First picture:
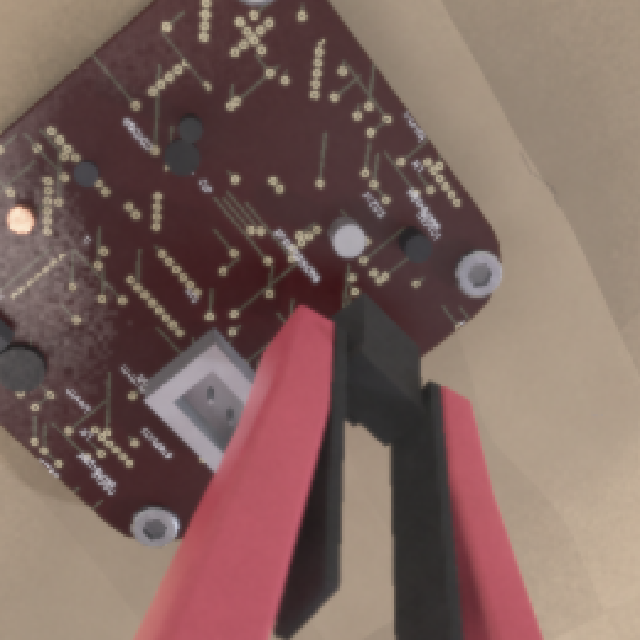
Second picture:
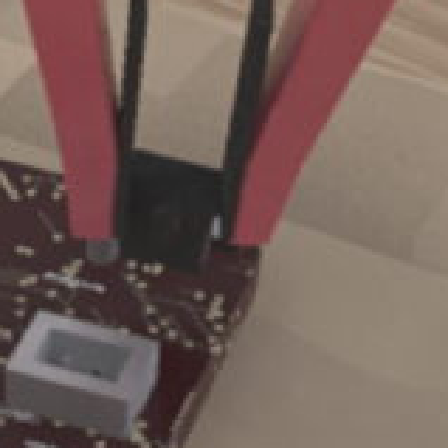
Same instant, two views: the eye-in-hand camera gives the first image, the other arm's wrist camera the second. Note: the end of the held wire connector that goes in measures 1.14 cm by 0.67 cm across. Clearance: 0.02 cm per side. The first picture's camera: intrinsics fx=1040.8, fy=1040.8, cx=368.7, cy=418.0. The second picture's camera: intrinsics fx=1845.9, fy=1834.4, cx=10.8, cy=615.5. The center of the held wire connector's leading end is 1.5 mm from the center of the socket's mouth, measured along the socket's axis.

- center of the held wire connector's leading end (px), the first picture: [373, 333]
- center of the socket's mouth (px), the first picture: [221, 416]
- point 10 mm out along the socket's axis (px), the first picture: [223, 447]
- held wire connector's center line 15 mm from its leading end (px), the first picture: [373, 400]
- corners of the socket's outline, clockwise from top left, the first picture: [172, 402], [212, 370], [268, 430], [229, 461]
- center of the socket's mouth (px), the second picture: [82, 354]
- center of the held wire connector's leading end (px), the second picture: [165, 247]
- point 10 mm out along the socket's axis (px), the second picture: [85, 296]
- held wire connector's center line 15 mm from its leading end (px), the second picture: [174, 182]
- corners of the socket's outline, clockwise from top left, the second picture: [50, 327], [133, 349], [115, 383], [31, 360]
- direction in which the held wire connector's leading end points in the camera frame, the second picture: [0.00, 0.39, 0.92]
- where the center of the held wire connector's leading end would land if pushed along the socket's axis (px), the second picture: [164, 255]
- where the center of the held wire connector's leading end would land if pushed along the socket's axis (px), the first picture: [371, 329]
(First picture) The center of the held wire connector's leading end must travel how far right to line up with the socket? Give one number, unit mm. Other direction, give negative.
-23
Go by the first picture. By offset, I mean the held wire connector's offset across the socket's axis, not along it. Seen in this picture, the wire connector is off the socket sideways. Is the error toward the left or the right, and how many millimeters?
Toward the right, 23 mm
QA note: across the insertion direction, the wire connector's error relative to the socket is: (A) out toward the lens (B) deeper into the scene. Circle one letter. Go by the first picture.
A
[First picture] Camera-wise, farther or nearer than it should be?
Nearer
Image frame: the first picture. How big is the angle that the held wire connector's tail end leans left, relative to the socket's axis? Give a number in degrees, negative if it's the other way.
11
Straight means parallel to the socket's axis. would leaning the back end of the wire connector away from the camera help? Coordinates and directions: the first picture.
no
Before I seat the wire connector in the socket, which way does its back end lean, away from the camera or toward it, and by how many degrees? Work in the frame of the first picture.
Away from the camera, by 13 degrees.
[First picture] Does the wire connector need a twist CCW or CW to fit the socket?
It needs a 4° twist CW.
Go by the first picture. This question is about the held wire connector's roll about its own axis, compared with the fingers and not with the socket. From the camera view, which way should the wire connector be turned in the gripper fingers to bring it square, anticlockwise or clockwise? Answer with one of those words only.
anticlockwise
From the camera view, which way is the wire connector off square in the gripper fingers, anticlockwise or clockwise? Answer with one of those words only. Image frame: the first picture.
clockwise
